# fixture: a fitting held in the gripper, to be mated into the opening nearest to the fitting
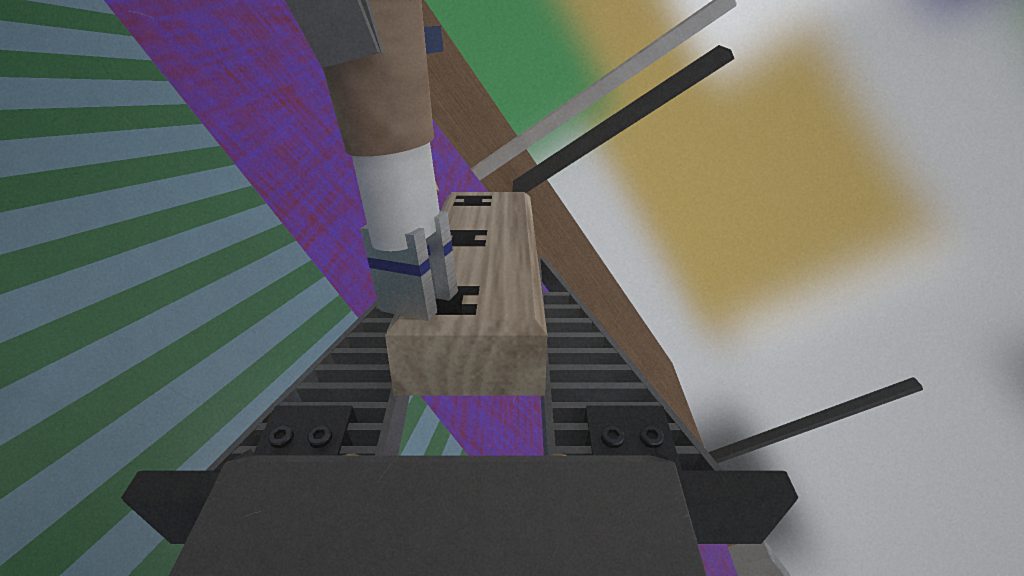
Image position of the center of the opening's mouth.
(447,299)
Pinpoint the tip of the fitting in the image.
(420,302)
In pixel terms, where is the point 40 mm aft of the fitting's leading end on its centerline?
(385,110)
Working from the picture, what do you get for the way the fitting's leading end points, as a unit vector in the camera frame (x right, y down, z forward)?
[0.06, 0.87, 0.50]
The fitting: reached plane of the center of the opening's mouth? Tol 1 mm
Yes
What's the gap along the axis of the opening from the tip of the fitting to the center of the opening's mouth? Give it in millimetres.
1 mm
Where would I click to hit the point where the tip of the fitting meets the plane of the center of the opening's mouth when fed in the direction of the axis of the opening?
(420,305)
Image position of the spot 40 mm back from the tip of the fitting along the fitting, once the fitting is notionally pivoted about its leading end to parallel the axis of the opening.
(401,107)
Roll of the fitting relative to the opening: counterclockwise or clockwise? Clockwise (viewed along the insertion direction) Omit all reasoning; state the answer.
Clockwise
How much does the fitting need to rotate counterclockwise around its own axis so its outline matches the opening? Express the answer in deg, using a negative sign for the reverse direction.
23.5
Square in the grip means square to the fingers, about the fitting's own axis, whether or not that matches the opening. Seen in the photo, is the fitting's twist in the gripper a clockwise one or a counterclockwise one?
It's a clockwise twist.
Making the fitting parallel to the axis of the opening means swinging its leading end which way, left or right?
Left
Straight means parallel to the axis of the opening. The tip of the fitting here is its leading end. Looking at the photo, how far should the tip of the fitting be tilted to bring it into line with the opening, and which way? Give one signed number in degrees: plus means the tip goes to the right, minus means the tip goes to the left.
-3.9°
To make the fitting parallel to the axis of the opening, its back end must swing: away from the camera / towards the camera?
Away
